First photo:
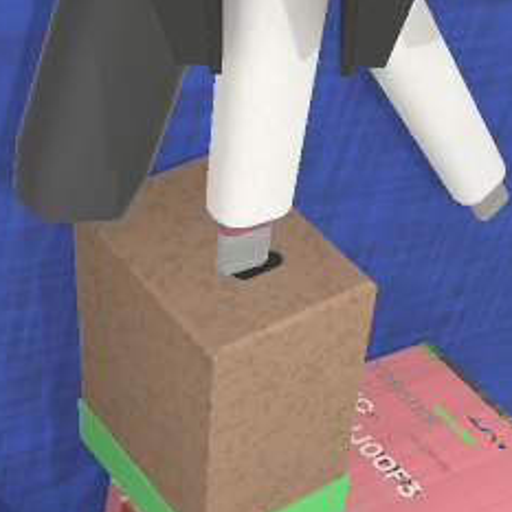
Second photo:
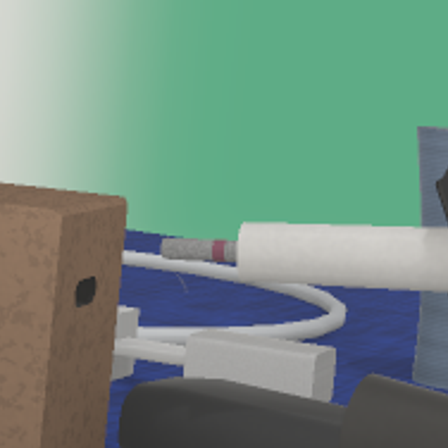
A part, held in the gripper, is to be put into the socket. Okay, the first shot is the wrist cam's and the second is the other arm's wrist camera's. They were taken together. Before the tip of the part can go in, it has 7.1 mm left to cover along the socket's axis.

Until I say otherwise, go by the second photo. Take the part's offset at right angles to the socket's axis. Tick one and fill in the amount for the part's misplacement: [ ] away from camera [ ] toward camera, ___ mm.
Away from camera, 5.5 mm
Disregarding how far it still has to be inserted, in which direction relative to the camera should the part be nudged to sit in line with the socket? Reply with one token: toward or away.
toward
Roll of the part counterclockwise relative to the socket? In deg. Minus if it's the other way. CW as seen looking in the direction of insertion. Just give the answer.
-7.2
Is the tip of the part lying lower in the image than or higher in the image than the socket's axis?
higher
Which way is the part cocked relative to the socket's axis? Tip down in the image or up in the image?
down
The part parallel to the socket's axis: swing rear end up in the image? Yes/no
no
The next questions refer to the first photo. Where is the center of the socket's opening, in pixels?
[257, 265]
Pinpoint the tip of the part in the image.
[241, 262]
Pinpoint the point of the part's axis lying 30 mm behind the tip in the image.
[269, 36]
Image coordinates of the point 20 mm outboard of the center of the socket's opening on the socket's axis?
[268, 125]
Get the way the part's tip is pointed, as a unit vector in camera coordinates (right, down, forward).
[-0.10, 0.60, 0.79]
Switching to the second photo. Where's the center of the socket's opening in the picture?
[85, 291]
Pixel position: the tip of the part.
[168, 248]
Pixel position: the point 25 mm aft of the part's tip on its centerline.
[385, 257]
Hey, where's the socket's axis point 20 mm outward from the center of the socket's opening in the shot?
[261, 313]
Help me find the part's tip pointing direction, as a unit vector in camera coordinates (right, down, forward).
[-0.99, -0.03, 0.15]
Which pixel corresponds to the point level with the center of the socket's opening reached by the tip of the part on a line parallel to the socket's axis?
[108, 241]
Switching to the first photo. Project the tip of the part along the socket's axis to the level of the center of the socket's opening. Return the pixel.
[238, 309]
